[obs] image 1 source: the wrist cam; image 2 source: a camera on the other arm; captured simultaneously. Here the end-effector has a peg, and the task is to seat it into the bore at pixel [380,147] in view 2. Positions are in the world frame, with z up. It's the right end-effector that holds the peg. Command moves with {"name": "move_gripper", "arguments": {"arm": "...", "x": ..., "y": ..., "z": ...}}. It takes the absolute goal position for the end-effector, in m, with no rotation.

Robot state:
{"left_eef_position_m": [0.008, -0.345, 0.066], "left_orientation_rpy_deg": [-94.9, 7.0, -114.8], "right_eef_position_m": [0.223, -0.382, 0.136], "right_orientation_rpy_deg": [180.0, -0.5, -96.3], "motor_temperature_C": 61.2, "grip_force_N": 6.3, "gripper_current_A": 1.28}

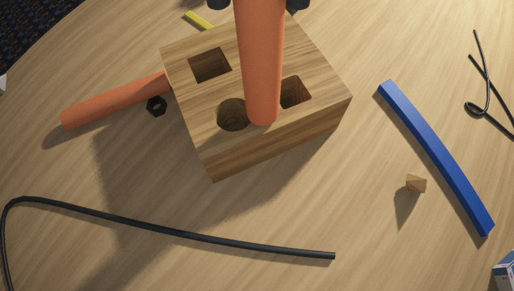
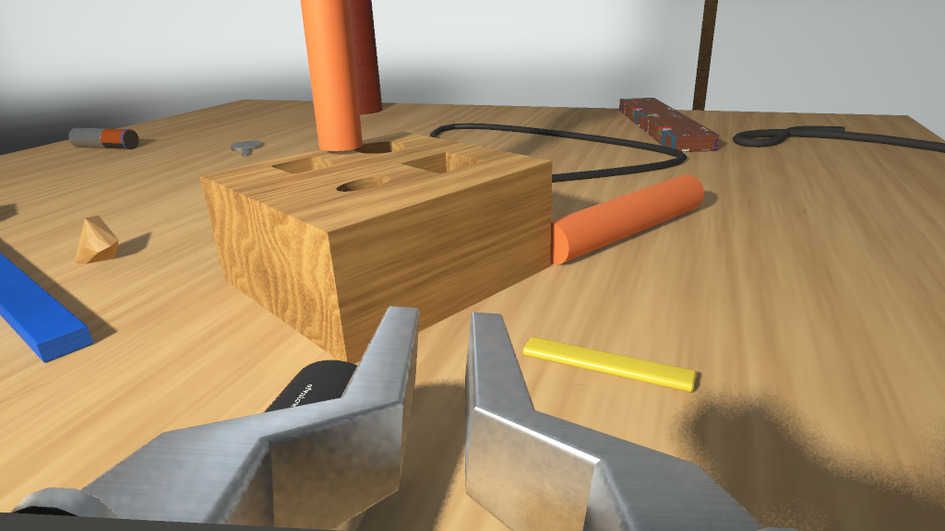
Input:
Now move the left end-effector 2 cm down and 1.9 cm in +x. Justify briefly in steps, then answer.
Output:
Now at [0.008, -0.345, 0.066]
Move by [0.019, 0.000, -0.020]
x: 0.008 + 0.019 = 0.027
y: -0.345 + 0.000 = -0.345
z: 0.066 - 0.020 = 0.046
Final answer: {"name": "move_gripper", "arguments": {"arm": "left", "x": 0.027, "y": -0.345, "z": 0.046}}
